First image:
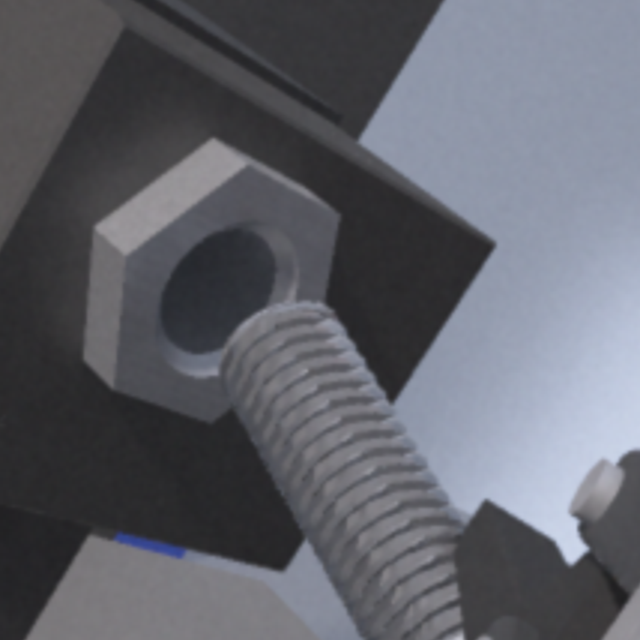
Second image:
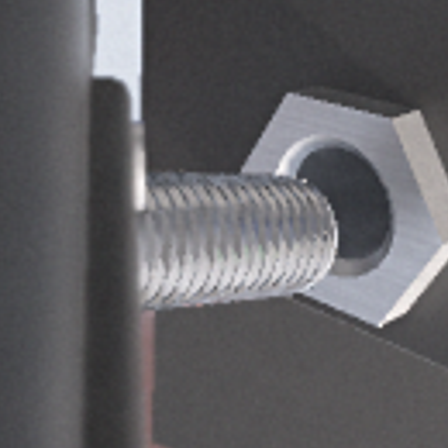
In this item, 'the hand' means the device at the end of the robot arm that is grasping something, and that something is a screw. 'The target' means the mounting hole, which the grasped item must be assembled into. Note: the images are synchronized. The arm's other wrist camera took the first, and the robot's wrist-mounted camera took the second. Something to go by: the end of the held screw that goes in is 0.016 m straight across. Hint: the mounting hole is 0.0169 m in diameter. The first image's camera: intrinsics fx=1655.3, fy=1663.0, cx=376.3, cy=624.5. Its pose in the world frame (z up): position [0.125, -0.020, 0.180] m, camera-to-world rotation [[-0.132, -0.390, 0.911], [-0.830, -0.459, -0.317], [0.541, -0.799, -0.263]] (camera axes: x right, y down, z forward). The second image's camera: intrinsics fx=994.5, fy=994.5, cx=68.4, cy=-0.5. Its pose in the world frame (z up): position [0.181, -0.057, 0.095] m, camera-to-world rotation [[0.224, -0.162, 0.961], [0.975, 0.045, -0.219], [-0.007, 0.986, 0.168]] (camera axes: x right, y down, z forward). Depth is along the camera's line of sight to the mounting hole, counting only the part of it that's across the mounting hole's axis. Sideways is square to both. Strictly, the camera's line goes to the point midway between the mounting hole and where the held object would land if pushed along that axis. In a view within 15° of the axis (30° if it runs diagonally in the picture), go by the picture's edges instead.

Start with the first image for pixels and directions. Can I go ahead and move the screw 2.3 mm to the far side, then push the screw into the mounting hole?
No. Swing the screw's rear end 15° toward the top of the picture, pivoting on its tip. Then make that move, and push it straight in.
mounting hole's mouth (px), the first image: [228, 300]
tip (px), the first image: [278, 349]
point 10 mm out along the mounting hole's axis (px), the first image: [276, 342]
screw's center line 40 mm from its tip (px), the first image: [432, 612]
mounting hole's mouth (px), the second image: [331, 206]
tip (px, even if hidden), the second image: [289, 233]
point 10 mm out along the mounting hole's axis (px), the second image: [288, 222]
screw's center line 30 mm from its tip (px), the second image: [143, 239]
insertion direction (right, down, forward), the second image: [0.77, -0.10, 0.63]
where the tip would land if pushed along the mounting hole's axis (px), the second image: [345, 211]
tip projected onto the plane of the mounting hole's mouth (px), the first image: [215, 295]
